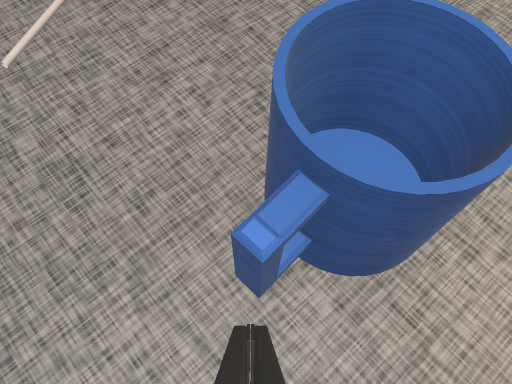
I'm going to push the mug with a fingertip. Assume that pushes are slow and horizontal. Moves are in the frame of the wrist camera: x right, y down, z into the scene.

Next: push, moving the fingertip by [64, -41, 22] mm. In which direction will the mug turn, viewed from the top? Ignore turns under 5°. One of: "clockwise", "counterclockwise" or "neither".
counterclockwise

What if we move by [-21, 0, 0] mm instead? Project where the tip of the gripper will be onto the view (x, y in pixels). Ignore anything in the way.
[193, 343]
